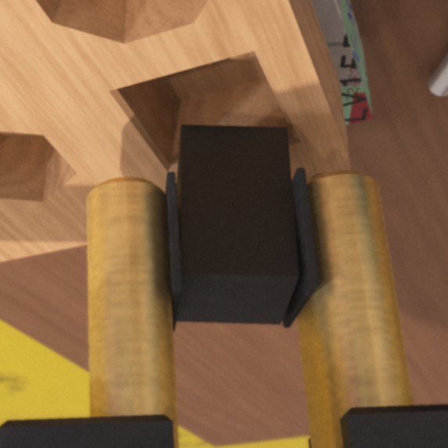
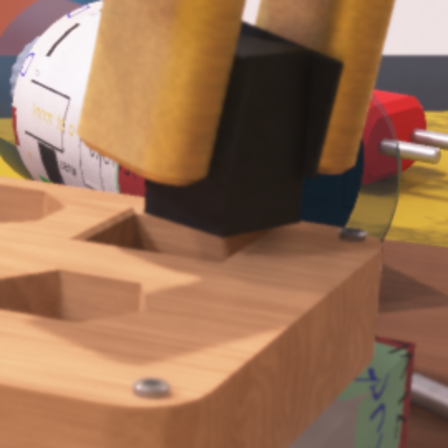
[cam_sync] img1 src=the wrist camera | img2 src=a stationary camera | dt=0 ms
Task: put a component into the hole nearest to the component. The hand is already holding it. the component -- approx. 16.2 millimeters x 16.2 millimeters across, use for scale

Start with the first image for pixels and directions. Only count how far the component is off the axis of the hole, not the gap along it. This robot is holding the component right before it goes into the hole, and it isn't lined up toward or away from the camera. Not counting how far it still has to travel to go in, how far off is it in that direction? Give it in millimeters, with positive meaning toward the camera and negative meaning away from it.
-6.3 mm

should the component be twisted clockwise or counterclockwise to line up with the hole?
counterclockwise

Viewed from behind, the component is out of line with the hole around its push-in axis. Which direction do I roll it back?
Counterclockwise

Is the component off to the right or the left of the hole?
It's off to the right.

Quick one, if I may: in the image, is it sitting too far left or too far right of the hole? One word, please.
right

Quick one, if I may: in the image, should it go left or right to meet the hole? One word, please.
left
